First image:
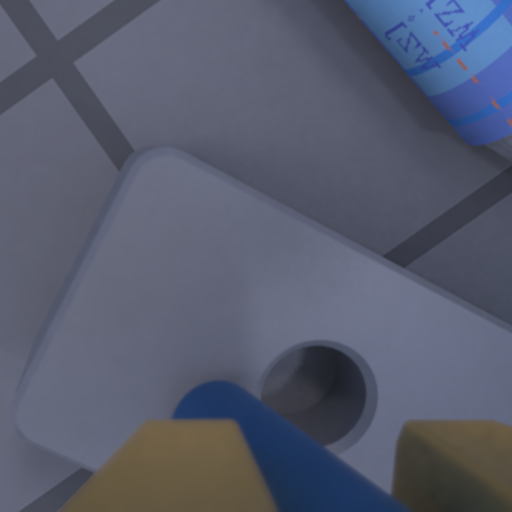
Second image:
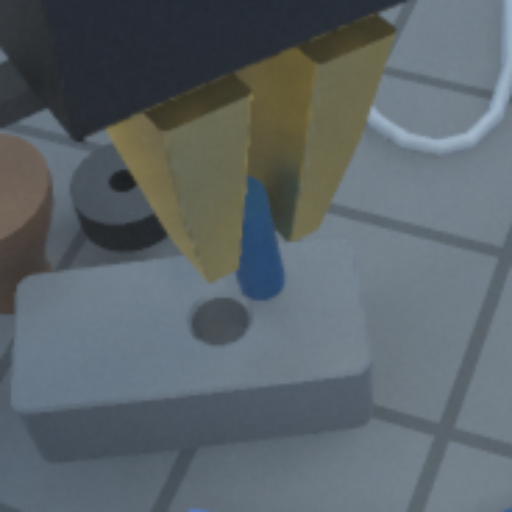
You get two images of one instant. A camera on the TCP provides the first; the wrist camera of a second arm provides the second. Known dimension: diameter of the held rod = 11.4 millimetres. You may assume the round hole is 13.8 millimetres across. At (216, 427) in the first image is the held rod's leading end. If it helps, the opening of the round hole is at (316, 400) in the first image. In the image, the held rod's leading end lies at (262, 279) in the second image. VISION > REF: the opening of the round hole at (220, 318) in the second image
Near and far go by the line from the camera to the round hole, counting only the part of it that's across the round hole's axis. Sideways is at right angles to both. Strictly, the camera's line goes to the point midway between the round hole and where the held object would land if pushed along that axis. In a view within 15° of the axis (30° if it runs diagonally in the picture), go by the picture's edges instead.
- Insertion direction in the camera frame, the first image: [-0.08, -0.15, 0.99]
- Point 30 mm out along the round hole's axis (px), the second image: (202, 240)
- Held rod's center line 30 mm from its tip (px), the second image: (245, 218)
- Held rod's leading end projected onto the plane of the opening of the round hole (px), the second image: (263, 287)
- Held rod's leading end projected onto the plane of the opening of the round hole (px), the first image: (212, 416)
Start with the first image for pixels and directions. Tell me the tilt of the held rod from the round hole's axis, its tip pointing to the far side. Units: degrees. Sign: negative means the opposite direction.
3
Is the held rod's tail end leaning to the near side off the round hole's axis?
Yes
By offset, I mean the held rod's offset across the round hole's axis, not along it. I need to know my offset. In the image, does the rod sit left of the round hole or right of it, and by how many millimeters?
Left of it, 12 mm
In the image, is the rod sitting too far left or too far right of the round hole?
Left
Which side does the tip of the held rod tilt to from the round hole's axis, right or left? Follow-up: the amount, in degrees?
Left, 10°
